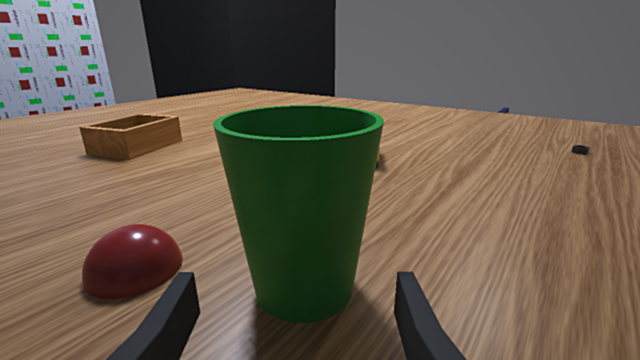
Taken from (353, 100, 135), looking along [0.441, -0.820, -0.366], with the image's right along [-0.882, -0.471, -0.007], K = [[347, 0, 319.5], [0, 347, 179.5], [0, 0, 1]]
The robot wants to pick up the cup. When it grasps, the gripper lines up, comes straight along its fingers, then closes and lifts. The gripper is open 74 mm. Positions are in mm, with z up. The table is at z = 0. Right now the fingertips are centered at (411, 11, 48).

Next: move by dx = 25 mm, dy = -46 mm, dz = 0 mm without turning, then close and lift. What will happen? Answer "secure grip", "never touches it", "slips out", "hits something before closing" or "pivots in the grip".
secure grip

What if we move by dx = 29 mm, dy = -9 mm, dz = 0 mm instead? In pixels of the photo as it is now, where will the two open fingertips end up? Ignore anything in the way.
(163, 260) and (334, 259)

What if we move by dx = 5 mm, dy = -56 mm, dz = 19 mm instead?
(270, 191) and (421, 191)
